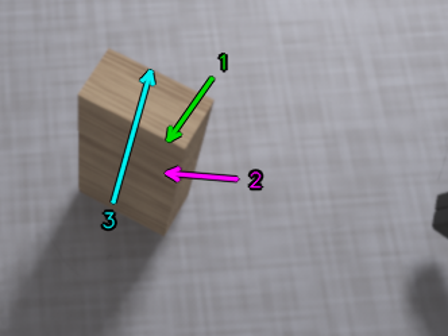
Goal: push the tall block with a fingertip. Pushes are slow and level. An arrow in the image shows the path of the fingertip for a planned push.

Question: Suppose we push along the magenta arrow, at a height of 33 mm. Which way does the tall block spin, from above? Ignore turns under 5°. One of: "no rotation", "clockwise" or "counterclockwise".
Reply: no rotation
